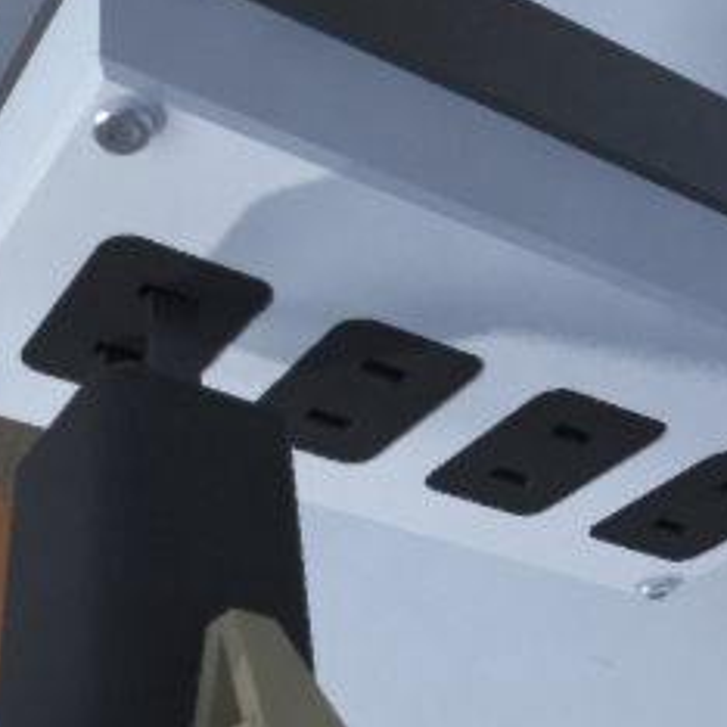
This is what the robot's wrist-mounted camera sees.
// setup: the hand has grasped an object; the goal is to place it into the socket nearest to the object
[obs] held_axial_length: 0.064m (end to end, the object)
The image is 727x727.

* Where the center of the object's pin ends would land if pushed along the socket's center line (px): (148, 325)
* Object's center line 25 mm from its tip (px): (148, 497)

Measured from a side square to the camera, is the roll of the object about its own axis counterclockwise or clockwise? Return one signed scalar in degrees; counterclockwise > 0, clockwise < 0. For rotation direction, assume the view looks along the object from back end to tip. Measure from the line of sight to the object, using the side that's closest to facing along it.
-28

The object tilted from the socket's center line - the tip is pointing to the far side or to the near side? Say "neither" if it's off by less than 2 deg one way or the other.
Far side

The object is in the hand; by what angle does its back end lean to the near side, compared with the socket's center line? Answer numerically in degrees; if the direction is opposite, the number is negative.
3
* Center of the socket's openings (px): (142, 327)
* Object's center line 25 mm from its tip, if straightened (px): (150, 502)
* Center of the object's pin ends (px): (148, 328)
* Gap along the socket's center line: 0.5 mm
